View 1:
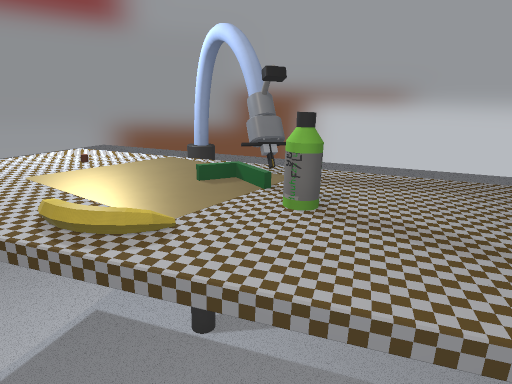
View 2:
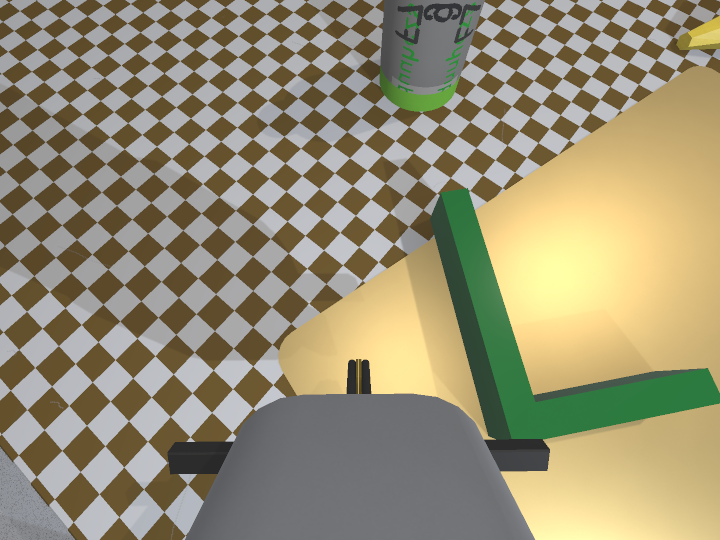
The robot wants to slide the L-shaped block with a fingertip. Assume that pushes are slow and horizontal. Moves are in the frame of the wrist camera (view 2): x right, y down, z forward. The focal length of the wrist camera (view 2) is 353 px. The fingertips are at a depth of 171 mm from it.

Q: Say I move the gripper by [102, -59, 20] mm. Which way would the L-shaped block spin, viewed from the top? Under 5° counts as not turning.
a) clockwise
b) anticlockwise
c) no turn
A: a

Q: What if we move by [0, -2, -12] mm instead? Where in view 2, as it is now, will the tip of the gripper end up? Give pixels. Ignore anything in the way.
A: [358, 376]

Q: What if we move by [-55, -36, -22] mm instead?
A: [229, 302]

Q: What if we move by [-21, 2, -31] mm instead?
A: [306, 401]
